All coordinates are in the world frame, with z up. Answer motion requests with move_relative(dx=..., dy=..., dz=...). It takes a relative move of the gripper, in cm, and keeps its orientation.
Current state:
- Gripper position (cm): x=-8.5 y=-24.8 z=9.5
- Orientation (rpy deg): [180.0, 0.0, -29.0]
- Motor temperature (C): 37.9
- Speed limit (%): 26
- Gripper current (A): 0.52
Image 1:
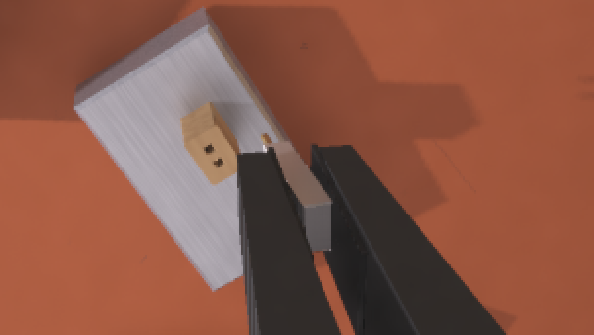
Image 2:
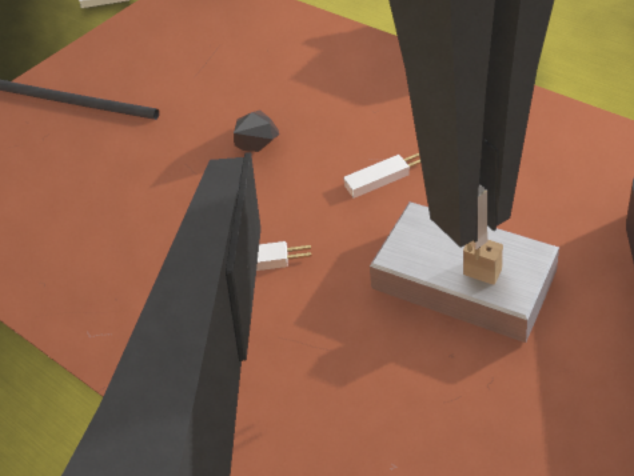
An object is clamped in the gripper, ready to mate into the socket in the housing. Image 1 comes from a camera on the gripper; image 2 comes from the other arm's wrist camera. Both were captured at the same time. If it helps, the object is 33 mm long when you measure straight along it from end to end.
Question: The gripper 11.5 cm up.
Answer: move_relative(dx=0.0, dy=0.0, dz=11.5)
